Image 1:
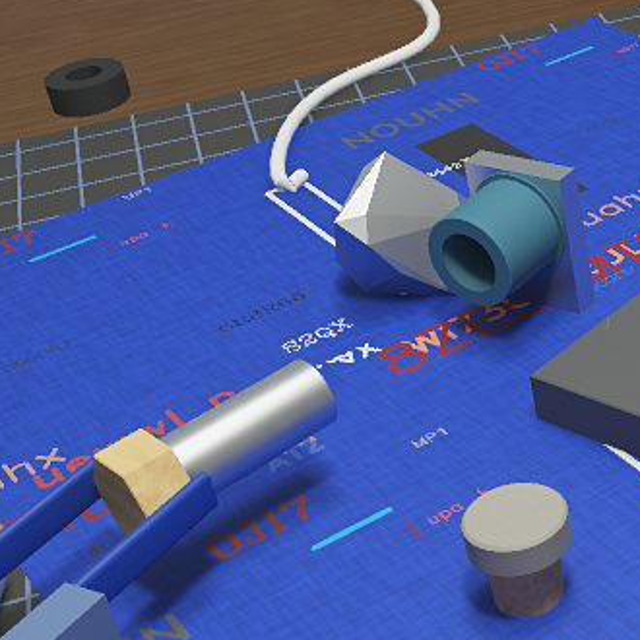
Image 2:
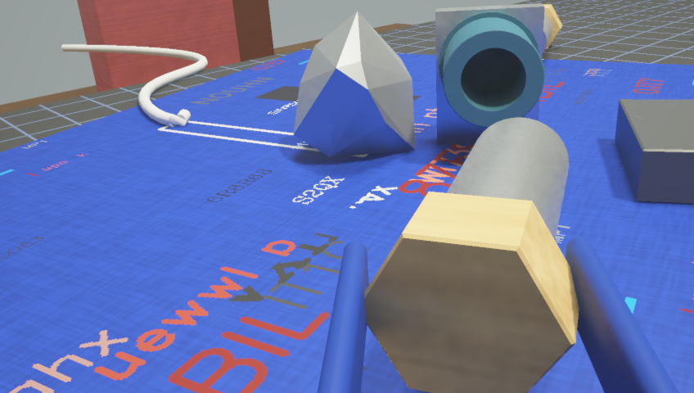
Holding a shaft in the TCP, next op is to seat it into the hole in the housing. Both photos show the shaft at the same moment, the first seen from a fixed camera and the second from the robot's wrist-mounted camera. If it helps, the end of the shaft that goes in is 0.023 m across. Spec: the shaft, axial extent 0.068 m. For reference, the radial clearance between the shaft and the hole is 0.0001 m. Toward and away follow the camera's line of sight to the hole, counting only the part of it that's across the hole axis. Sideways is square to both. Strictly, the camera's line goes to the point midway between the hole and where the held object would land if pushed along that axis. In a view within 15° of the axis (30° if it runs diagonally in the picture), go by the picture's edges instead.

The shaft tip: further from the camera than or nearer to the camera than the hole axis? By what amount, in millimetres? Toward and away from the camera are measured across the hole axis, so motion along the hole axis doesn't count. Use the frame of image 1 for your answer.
nearer, 0.1 mm
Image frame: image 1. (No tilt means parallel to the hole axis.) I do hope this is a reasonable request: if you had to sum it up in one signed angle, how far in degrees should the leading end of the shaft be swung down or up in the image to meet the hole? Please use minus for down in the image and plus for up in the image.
+8°
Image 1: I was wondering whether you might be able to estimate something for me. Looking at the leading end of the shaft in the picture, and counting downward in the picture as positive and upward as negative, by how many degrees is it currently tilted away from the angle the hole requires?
+8°
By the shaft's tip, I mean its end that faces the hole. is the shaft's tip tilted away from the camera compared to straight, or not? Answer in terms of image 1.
no
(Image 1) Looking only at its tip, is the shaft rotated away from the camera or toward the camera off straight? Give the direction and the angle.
Toward the camera, 11°
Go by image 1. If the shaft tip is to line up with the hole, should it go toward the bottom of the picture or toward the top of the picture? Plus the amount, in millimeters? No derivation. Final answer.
up, 1.4 mm
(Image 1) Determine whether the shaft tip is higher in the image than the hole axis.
no
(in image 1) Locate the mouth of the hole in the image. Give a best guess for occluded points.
(468,263)
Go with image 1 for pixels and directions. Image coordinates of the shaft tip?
(314,391)
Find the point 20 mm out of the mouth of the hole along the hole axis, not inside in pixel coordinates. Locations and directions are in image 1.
(433,291)
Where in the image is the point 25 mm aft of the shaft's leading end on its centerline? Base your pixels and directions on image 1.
(247,431)
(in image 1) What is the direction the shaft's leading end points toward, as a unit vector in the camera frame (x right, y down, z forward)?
[0.66, -0.45, 0.60]
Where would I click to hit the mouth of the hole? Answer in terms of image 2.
(493,80)
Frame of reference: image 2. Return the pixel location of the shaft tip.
(519,162)
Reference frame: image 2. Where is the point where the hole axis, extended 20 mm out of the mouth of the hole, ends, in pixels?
(497,94)
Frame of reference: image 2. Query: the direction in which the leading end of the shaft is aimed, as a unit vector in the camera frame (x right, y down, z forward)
[0.36, -0.40, 0.84]
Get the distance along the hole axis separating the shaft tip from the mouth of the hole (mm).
82.6 mm
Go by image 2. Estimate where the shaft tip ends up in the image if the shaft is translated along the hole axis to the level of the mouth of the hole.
(495,82)
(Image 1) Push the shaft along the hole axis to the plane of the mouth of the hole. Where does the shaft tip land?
(471,265)
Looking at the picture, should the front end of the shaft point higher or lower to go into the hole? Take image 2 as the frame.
lower
